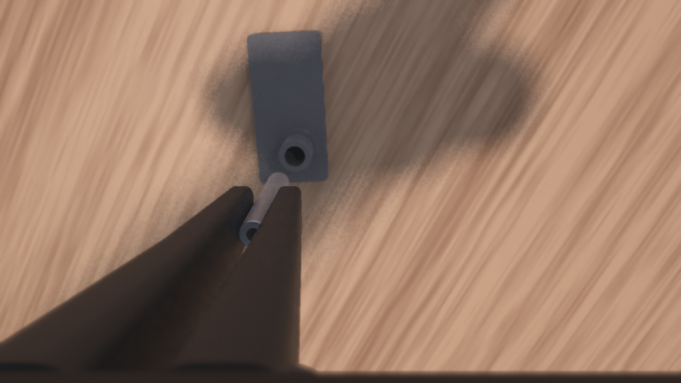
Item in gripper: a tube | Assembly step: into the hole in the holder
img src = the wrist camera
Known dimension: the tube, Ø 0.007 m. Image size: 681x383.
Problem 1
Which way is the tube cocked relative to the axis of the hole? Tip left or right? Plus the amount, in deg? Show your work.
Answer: Tip at (278, 182)
50 mm back along its center line: (254, 232)
If it were straight, that would be at (254, 232)
The difference has a component of 0.0 px left
At about 4.15 px/mm, that's 0.0 / 4.15 = 0.0 mm
Its back end leans asin(0.0 / 50) = 0° that way
=> 0°

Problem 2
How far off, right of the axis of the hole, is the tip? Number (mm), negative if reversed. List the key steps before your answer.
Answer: Tip at (278, 182), hole at (294, 156)
Gap along the axis ≈ 35.5 mm
Pushed straight in, it lands at (288, 161)
Its miss has a component of 6.1 px left
Scale that way ≈ 2.48 px/mm
Offset = 6.1 / 2.48 = 2.5 mm
=> -2.5

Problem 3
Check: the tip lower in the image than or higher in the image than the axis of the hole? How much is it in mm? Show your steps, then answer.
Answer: Tip at (278, 182), hole at (294, 156)
Gap along the axis ≈ 35.5 mm
Pushed straight in, it lands at (288, 161)
Its miss has a component of 4.7 px down in the image
Scale that way ≈ 2.44 px/mm
Offset = 4.7 / 2.44 = 1.9 mm
=> lower, 1.9 mm
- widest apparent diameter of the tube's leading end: 21 px
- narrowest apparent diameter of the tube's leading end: 20 px
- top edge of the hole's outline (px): (294, 146)
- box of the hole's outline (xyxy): [284, 146, 305, 166]
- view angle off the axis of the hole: 12°
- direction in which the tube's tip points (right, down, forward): [0.00, -0.26, 0.97]
